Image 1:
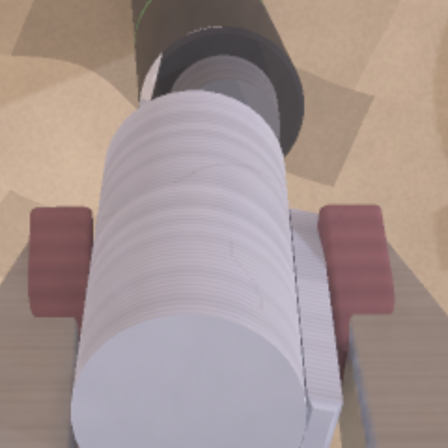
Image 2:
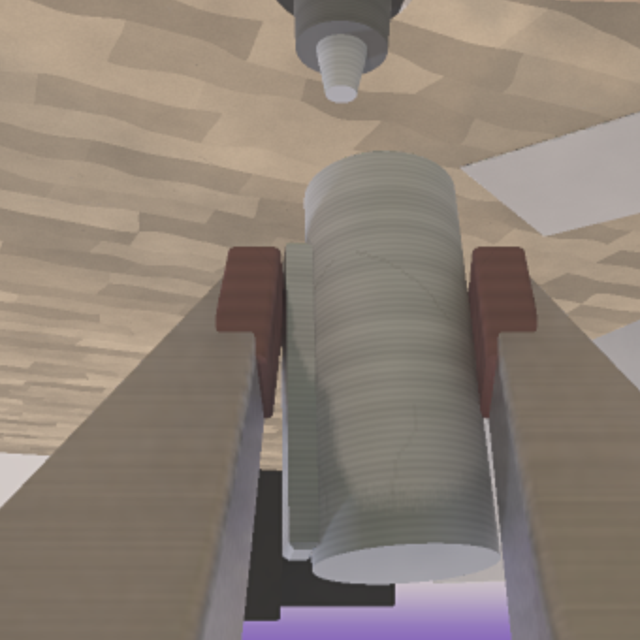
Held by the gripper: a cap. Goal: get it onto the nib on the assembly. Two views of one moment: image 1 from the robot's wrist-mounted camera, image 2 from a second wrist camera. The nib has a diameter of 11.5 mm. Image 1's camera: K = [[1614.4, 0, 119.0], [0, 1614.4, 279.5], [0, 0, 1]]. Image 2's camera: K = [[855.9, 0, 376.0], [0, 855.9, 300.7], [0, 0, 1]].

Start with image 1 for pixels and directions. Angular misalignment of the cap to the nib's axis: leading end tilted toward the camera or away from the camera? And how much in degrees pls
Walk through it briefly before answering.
If it were straight, the cap would be seen about 17° from end-on
It's seen about 25° from end-on
Its rear end leans 25 - 17 = 8° away from the camera, so its leading end points toward the camera
=> toward, 8°

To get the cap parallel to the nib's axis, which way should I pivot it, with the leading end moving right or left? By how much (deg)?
left, 5°

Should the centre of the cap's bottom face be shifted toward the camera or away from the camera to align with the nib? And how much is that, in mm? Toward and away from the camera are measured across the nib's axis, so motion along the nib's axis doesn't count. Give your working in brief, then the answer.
Image 1: leading end at [194, 173], nib at [232, 146]
Image 2: leading end at [379, 196], nib at [341, 94]
Let g be the gap along the axis, d the offset away from image 1's camera, and s the offset to the right in image 1
s ≈ -3.9 mm
In image 1 it looks 1.4 mm out along the axis: 0.27 g + 0.96 d + 0.04 s = 1.4
In image 2 it looks 10.4 mm out along the axis: 0.84 g - 0.52 d + 0.15 s = 10.4
Solving: g = 12.0 mm, d = -1.8 mm
=> away, 1.8 mm
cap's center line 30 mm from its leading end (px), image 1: [189, 352]
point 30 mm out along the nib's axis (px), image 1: [259, 248]
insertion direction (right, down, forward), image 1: [-0.01, -0.34, 0.94]
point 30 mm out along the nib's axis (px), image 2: [336, 358]
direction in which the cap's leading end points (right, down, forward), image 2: [-0.06, -0.88, 0.48]
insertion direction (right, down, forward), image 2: [0.00, -0.94, 0.33]
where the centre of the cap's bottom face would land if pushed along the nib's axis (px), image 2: [379, 98]
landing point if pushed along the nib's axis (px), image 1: [188, 137]
